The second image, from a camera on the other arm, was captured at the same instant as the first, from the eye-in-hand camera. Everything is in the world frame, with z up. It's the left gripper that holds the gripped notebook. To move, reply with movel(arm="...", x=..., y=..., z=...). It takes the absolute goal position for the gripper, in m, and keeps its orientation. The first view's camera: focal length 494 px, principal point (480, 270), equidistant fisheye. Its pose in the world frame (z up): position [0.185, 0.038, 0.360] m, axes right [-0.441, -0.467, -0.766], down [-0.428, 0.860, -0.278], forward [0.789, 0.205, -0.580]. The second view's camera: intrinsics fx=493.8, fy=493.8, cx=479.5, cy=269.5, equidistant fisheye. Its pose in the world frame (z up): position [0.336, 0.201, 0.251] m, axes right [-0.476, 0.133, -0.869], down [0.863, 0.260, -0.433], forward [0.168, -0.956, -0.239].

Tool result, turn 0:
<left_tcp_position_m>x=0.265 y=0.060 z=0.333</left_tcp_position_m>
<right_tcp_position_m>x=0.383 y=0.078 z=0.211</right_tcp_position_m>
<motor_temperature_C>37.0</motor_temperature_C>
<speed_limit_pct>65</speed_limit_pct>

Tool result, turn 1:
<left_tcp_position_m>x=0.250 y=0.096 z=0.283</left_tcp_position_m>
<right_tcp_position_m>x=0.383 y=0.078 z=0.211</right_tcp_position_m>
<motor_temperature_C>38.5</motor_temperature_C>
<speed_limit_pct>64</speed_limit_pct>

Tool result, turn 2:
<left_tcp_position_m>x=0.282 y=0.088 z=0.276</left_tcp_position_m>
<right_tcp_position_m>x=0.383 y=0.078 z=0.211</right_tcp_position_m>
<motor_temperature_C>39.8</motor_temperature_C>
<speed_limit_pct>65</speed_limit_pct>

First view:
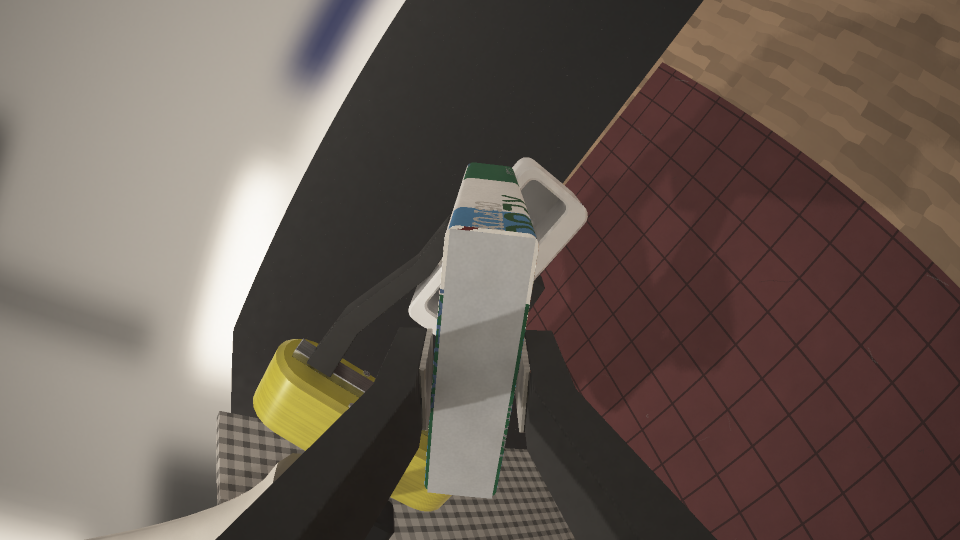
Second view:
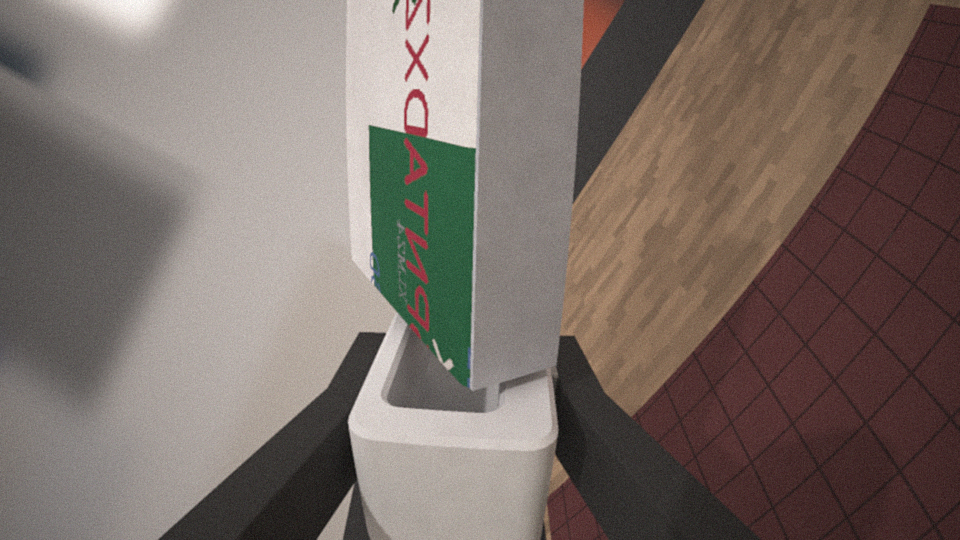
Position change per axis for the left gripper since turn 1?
x=0.032 y=-0.008 z=-0.007
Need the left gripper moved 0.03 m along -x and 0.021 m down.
movel(arm="left", x=0.252, y=0.088, z=0.255)
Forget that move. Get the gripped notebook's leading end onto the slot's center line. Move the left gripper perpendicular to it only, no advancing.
movel(arm="left", x=0.278, y=0.089, z=0.269)
